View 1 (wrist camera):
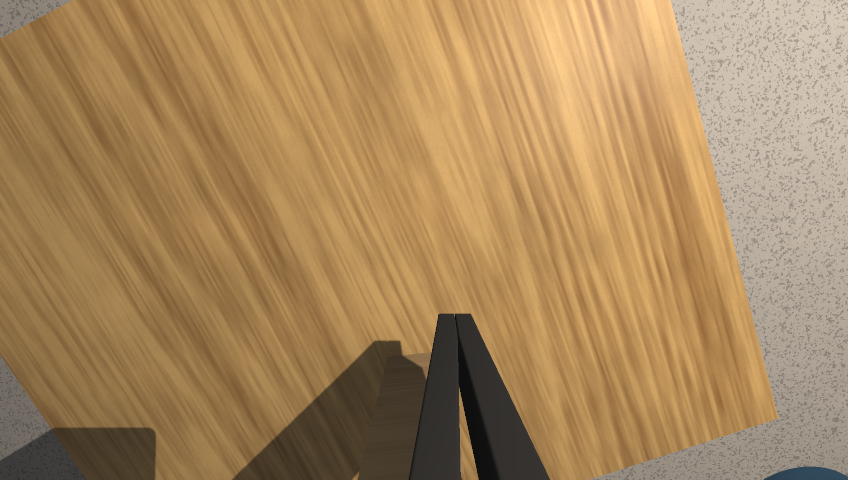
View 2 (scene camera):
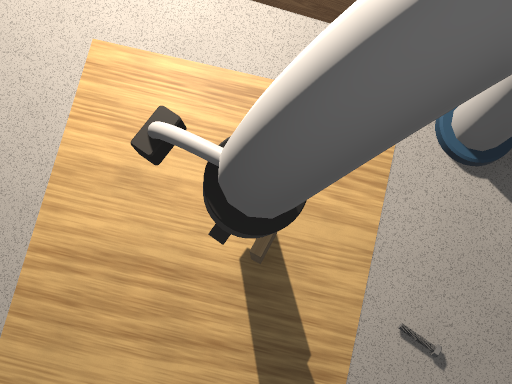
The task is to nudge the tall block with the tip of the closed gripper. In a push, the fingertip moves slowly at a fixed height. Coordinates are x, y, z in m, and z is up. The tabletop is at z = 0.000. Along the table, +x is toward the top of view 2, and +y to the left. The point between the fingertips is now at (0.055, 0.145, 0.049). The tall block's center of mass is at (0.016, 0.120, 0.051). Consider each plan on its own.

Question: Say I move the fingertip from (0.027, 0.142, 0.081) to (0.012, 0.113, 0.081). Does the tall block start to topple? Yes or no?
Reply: Yes

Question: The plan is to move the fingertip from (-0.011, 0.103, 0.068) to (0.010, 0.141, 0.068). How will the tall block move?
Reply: It starts to tip over.
